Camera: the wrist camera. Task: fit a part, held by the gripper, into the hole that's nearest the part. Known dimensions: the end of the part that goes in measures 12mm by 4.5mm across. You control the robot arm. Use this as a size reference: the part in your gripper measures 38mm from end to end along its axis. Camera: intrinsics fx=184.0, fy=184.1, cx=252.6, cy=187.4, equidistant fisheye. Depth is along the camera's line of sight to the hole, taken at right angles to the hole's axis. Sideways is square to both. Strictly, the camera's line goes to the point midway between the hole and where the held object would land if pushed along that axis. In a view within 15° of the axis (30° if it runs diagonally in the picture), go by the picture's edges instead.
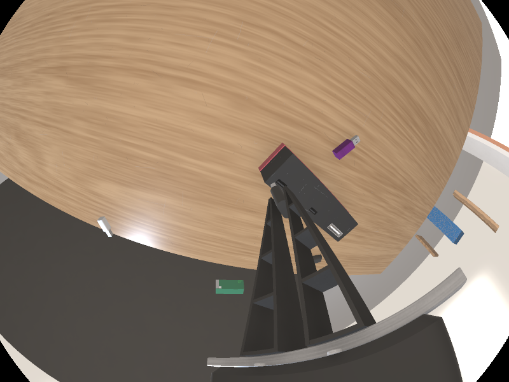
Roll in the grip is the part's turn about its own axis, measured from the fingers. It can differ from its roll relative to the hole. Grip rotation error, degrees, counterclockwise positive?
-13.7°
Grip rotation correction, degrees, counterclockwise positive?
+13.7°
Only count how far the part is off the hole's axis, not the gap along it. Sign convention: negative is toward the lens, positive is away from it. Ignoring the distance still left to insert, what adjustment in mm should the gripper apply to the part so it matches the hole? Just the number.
5
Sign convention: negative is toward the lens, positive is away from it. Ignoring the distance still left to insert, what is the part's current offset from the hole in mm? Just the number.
-5
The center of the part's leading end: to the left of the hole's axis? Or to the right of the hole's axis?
Left
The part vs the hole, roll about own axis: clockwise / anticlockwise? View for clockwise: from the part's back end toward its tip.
Clockwise
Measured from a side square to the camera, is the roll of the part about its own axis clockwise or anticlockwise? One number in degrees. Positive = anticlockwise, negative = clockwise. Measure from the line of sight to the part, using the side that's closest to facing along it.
5.4
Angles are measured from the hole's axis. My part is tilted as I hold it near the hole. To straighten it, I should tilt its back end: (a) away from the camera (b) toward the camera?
a
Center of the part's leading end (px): (275,188)
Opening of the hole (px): (281,183)
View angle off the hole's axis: 31.5°
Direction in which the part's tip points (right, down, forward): [-0.10, -0.42, 0.90]
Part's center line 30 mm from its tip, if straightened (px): (283,206)
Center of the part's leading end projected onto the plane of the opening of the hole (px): (273,183)
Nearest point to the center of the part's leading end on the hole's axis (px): (284,188)
